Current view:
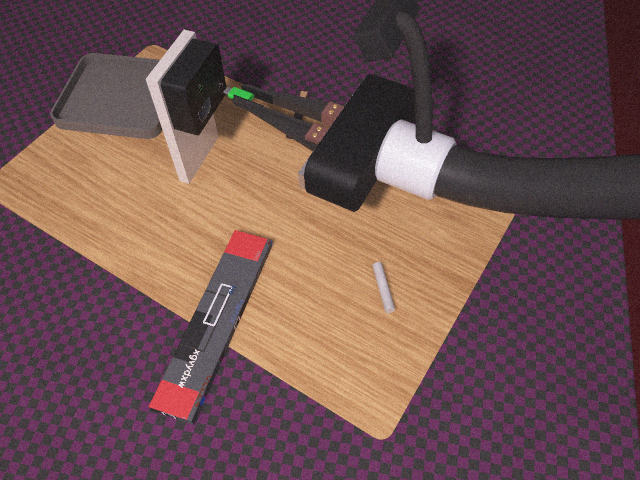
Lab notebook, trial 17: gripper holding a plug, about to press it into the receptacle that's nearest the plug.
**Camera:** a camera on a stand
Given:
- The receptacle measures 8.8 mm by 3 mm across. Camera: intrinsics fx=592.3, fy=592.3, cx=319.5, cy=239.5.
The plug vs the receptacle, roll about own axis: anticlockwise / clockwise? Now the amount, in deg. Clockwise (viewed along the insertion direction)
Hard to tell from this view: somewhere between 20° clockwise and 34° anticlockwise. A closer look or another angle would help.

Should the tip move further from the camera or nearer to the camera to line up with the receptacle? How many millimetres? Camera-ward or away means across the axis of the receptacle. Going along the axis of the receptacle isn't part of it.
Can't tell exactly from this view: somewhere between 11.0 mm nearer and 0.0 mm. A closer look or another angle would help.

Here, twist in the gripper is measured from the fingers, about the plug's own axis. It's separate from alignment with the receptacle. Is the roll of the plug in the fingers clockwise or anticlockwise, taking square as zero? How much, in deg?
Hard to tell from this view: somewhere between 43° clockwise and 11° anticlockwise. I'd look again from closer, or from another side.
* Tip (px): [225, 89]
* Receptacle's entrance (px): [220, 87]
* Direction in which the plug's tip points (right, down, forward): [-0.88, -0.38, 0.29]
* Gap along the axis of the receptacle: 4.0 mm
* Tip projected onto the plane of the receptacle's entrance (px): [221, 88]
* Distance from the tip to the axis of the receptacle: 3.7 mm
